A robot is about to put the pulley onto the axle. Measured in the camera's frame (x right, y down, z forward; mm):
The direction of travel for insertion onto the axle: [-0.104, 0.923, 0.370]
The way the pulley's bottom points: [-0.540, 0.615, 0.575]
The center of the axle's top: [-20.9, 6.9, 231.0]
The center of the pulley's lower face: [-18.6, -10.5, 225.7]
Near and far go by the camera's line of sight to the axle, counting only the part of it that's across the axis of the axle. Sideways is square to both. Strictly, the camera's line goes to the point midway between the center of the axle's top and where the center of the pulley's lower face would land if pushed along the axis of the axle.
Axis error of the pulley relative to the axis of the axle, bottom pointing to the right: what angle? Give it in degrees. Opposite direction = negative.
-26.0
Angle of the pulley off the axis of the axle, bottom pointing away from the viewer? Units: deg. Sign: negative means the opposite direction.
+21.4
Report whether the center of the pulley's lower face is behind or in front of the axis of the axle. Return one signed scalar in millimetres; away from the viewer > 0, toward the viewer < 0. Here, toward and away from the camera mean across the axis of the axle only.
+1.5
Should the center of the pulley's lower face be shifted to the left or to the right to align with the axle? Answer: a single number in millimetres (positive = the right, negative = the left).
-0.4
